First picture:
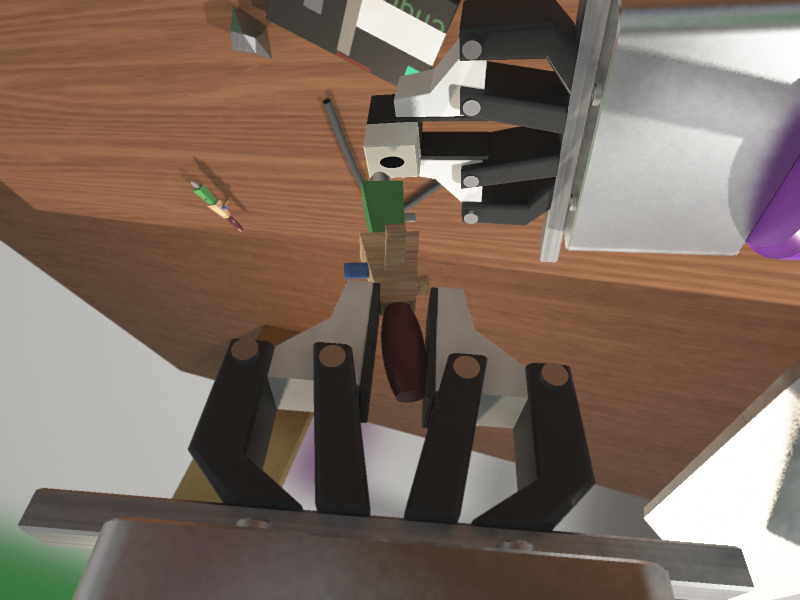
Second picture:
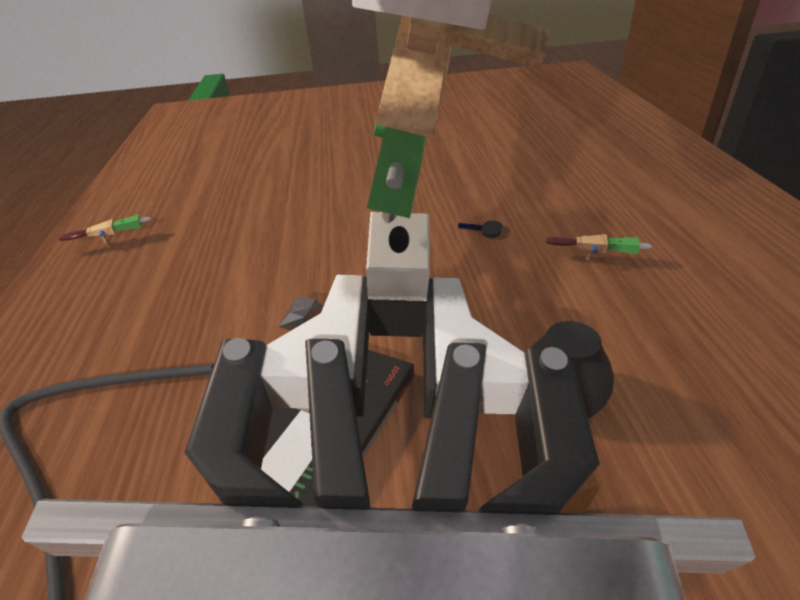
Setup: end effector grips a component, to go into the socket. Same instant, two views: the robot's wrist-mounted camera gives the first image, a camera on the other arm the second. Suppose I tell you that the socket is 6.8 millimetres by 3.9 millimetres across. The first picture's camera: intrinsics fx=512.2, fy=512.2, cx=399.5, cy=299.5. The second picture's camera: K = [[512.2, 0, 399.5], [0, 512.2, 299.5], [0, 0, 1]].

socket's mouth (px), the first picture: (392, 162)
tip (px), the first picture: (379, 174)
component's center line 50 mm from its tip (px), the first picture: (397, 307)
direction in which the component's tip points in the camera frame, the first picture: [-0.10, -0.72, 0.69]
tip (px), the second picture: (388, 215)
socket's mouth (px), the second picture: (398, 239)
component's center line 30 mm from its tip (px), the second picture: (413, 92)
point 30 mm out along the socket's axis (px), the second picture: (403, 95)
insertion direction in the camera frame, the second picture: [-0.02, 0.56, 0.83]
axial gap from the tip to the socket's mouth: 2 mm
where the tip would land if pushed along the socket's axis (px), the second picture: (388, 224)
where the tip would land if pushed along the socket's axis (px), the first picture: (380, 168)
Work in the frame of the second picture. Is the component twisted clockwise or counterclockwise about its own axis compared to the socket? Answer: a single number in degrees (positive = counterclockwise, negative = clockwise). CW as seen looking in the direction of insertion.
-9
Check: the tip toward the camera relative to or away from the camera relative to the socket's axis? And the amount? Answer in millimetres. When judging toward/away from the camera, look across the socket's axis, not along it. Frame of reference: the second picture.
away, 4 mm
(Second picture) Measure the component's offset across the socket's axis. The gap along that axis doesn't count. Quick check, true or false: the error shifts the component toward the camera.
False
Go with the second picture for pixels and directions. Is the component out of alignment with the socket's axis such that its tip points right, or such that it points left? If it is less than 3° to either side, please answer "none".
left
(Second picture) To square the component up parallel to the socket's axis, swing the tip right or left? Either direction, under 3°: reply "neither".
right
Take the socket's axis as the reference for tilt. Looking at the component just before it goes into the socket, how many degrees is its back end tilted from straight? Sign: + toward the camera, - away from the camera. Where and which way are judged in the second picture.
+10°
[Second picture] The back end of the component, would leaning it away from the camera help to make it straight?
Yes
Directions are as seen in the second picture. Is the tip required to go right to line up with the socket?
yes
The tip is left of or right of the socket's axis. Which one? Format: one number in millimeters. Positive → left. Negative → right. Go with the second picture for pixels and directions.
2
